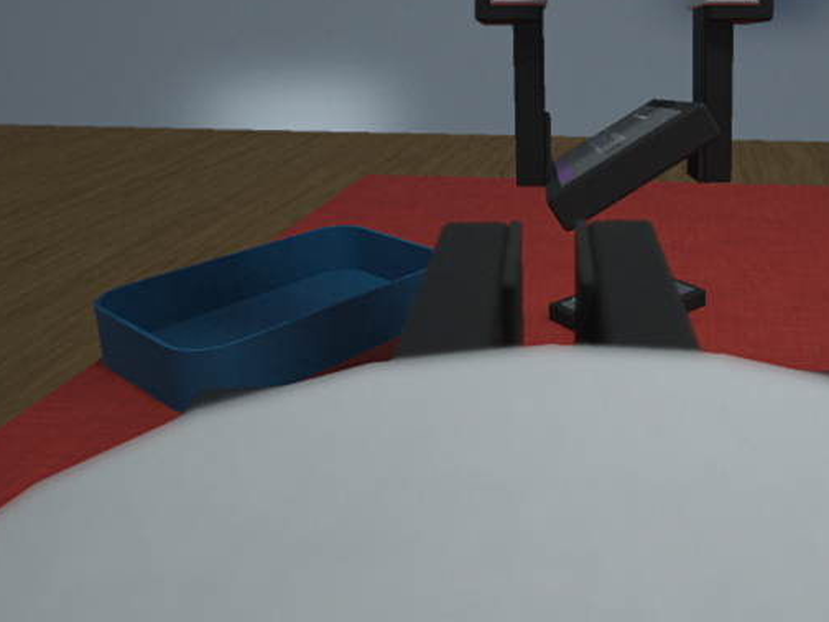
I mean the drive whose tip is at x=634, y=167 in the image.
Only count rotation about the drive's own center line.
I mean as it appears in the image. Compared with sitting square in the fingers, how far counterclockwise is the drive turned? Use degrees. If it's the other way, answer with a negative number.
31

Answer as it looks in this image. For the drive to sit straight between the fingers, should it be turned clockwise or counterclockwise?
Clockwise

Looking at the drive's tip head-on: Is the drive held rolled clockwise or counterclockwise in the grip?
Counterclockwise
